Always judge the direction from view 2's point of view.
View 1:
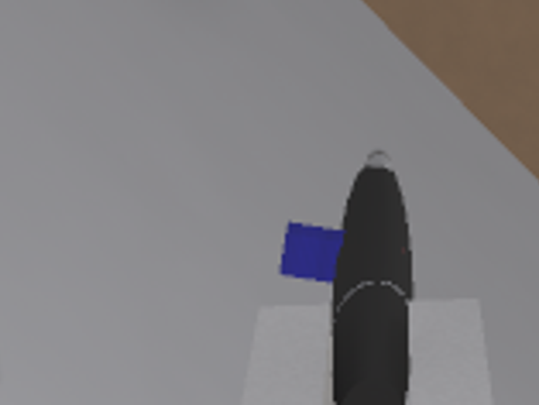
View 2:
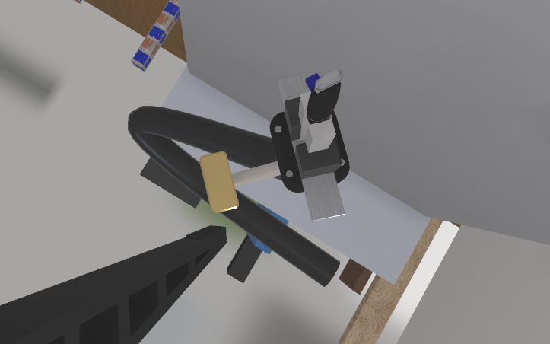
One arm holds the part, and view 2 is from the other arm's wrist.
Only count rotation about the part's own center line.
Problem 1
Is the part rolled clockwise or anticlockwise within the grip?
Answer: Anticlockwise

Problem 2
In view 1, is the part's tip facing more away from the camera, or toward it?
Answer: Away
